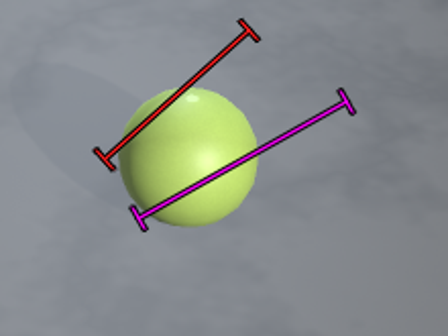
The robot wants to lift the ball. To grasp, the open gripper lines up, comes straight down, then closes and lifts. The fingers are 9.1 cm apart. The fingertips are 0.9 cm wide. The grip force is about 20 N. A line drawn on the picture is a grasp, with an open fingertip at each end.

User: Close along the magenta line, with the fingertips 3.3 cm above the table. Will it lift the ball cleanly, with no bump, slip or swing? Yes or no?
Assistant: No
